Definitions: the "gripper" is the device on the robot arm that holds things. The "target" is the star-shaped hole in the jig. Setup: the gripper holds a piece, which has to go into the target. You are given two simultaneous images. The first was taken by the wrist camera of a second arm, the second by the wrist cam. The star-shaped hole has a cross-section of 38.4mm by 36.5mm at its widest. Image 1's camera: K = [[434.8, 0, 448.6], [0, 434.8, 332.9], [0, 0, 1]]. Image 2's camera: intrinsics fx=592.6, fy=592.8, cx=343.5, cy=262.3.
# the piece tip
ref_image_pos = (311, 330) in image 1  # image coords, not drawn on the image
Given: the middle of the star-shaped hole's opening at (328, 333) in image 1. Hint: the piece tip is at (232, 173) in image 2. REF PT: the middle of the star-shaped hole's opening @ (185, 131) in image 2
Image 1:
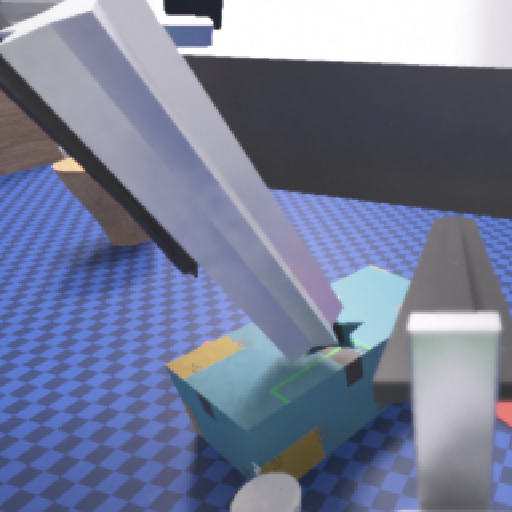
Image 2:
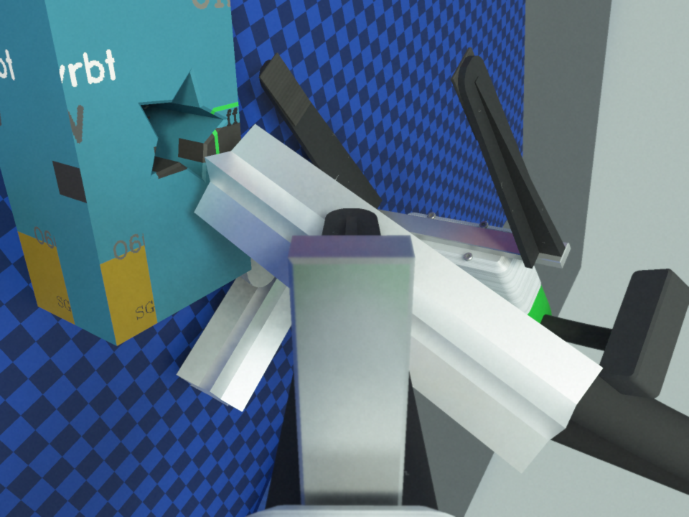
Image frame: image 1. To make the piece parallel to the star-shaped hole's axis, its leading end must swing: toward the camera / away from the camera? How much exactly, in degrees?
Toward, 12°
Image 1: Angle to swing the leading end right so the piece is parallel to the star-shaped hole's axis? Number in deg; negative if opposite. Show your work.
Leading end at (311, 330)
50 mm back along its center line: (253, 257)
If it were straight, that would be at (291, 235)
The difference has a component of 40.6 px left
At about 2.53 px/mm, that's 40.6 / 2.53 = 16.0 mm
Its tail end leans asin(16.0 / 50) = 19° that way, so its leading end points right
Final answer: -19
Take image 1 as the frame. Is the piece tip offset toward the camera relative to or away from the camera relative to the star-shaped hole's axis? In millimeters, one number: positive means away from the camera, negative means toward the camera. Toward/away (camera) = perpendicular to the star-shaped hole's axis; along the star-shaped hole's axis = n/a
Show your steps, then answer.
Image 1: leading end at (311, 330), star-shaped hole at (328, 333)
Image 2: leading end at (232, 173), star-shaped hole at (185, 131)
Let g be the gap along the axis, d the offset away from image 1's camera, and s the offset to the right in image 1
s ≈ -8.2 mm
In image 1 it looks 3.2 mm out along the axis: 0.83 g + 0.56 d + 0.01 s = 3.2
In image 2 it looks 18.4 mm out along the axis: 0.68 g - 0.72 d + 0.17 s = 18.4
Solving: g = 13.7 mm, d = -14.5 mm
Final answer: -14.5
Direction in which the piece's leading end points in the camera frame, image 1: [0.22, 0.59, 0.78]
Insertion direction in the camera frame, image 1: [-0.02, 0.82, 0.58]
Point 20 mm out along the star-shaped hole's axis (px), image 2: (226, 139)
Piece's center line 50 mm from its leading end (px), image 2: (337, 251)
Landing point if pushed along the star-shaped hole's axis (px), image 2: (205, 166)
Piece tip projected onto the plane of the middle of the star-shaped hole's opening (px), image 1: (315, 352)
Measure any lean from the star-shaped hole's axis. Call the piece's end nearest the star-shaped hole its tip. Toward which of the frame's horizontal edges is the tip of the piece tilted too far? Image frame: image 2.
Toward the top edge
